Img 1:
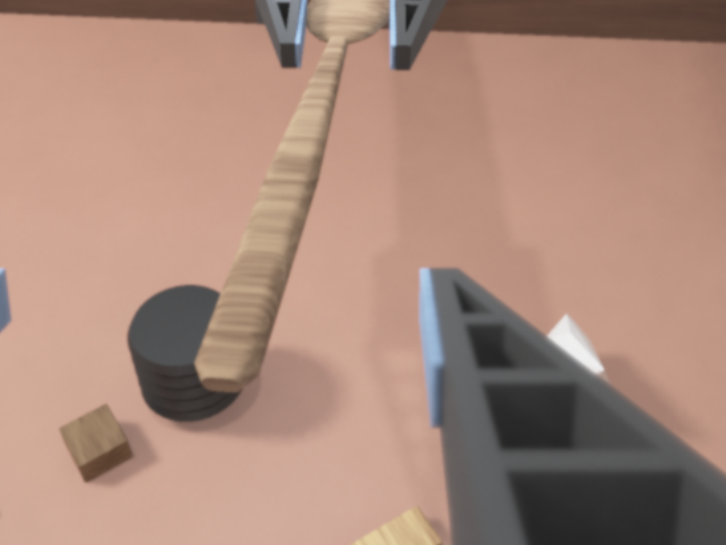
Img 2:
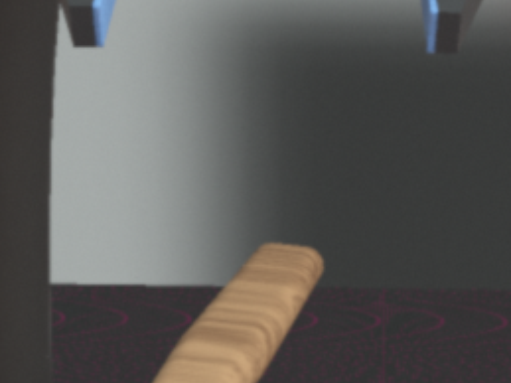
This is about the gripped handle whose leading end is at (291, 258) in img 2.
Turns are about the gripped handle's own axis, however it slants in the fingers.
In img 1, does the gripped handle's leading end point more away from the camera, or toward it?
Toward
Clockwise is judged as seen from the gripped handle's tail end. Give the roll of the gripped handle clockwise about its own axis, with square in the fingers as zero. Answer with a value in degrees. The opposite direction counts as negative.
+5
